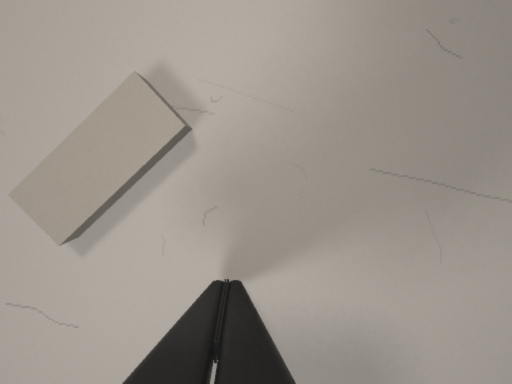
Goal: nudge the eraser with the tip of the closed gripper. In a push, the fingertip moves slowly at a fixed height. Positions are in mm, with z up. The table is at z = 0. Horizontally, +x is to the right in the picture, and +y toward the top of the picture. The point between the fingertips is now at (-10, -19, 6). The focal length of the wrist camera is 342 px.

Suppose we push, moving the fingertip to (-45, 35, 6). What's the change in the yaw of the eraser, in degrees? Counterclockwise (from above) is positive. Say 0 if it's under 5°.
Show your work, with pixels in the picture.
The push goes from (227, 287) to (121, 131).
In the picture, it goes mostly up.
The center of mass is at (104, 160).
The push's line passes right of the center of mass.
Pushing up, right of the center of mass, turns it counterclockwise.
Answer: 33

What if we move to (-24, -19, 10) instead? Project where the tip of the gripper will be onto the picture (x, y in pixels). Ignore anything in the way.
(185, 291)

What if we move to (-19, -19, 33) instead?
(188, 325)
